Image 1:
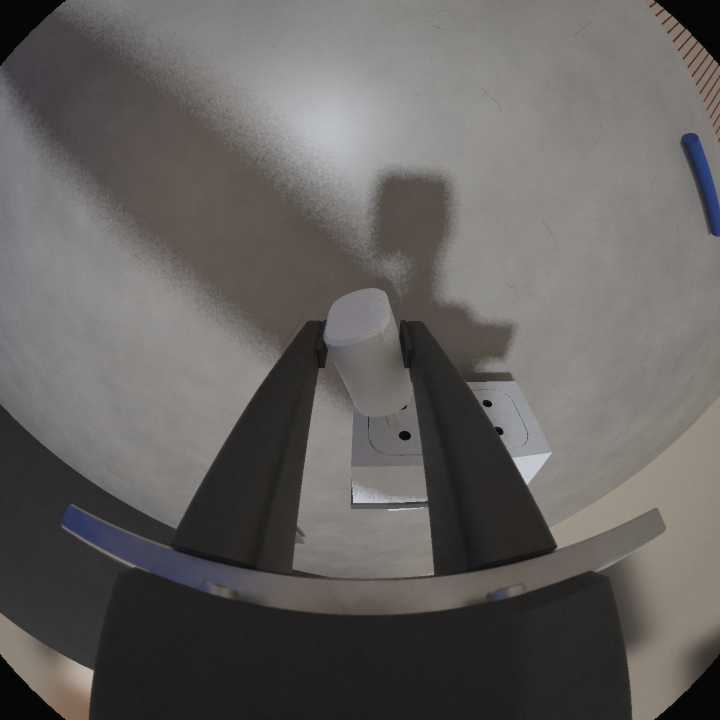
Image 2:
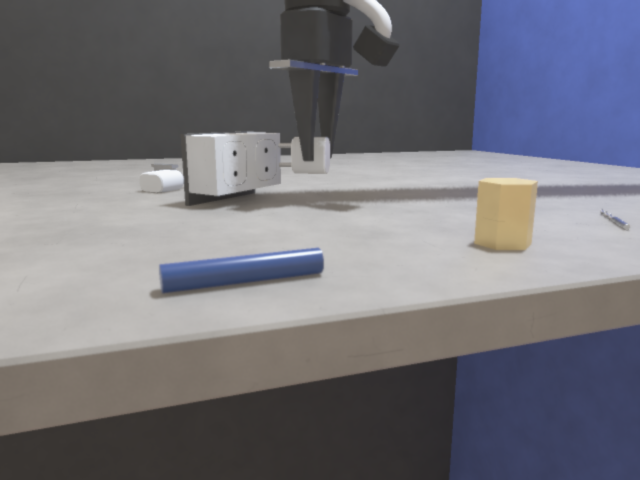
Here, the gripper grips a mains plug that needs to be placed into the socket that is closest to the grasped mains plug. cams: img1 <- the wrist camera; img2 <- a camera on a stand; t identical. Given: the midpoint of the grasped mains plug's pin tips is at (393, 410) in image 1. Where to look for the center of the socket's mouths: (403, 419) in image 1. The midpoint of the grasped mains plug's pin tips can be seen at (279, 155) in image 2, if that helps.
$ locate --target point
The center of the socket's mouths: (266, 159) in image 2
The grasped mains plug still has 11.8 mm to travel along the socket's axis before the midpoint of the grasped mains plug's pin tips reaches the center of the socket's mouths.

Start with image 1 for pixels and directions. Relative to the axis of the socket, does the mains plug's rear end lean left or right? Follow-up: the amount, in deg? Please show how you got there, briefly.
Tip at (393, 410)
50 mm back along its center line: (355, 310)
If it were straight, that would be at (402, 304)
The difference has a component of 45.8 px left
At about 3.02 px/mm, that's 45.8 / 3.02 = 15.2 mm
Its rear end leans asin(15.2 / 50) = 18° that way, so its tip points right
=> Left, 18°
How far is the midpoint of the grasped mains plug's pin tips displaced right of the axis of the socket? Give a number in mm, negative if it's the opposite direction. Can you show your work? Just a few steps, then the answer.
Tip at (393, 410), socket at (403, 419)
Gap along the axis ≈ 11.8 mm
Pushed straight in, it lands at (391, 427)
Its miss has a component of 10.8 px left
Scale that way ≈ 2.13 px/mm
Offset = 10.8 / 2.13 = 5.1 mm
=> -5.1
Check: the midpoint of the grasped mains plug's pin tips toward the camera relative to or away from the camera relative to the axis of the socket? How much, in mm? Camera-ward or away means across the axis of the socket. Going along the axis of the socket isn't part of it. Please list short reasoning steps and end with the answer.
Image 1: tip at (393, 410), socket at (403, 419)
Image 2: tip at (279, 155), socket at (266, 159)
Let g be the gap along the axis, d the offset away from image 1's camera, and s the offset to the right in image 1
s ≈ -5.0 mm
In image 1 it looks 3.5 mm out along the axis: 0.67 g + 0.74 d + 0.02 s = 3.5
In image 2 it looks -5.5 mm across the axis (down is positive): 1.0 d - 0.06 s = -5.5
Solving: g = 11.8 mm, d = -5.8 mm
=> Toward, 5.8 mm
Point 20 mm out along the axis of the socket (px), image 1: (407, 388)
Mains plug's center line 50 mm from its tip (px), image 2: (327, 155)
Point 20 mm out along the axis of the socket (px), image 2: (282, 160)
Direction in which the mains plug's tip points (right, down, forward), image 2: [-0.97, -0.06, 0.25]
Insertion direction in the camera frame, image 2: [-0.84, -0.13, 0.53]
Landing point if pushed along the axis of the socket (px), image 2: (269, 154)
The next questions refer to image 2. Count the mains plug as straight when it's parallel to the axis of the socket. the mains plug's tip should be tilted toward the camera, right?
no
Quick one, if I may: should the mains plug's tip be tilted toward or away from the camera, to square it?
Away
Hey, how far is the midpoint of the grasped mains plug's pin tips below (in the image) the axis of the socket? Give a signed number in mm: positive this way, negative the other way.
-5.5
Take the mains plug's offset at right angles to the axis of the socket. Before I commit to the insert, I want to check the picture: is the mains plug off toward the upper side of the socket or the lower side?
It's off toward the upper side in the picture.
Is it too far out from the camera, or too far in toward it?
Too far out from the camera, 5.4 mm.
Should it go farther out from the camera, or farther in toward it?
Farther in toward the camera, 5.4 mm.
